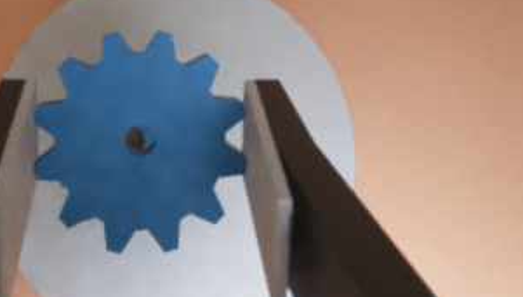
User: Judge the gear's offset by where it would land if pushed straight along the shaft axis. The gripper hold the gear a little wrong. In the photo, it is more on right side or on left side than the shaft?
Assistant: Right side
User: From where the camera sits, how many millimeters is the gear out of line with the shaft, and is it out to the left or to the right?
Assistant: 1.8 mm, to the right
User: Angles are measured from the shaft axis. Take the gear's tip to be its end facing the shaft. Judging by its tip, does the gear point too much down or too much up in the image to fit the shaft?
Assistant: up
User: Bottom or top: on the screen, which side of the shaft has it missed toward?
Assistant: top
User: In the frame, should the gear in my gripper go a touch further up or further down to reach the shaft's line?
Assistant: down
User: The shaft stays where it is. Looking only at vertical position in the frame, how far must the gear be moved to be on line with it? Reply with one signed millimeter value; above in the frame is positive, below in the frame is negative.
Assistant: -1.0 mm
